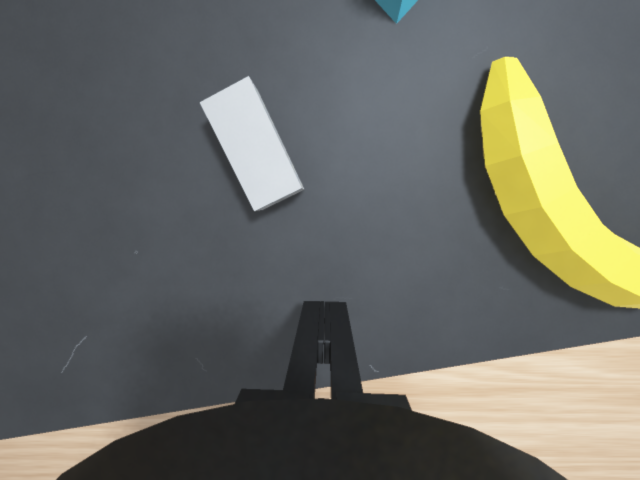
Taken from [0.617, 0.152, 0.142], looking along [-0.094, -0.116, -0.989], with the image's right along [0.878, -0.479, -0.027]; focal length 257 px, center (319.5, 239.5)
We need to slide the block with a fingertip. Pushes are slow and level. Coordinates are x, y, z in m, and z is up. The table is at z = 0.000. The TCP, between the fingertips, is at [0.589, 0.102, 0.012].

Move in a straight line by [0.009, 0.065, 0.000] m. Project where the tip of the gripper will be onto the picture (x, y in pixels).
[279, 192]

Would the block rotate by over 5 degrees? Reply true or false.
false

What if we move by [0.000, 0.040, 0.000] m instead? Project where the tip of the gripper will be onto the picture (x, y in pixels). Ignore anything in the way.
[288, 244]
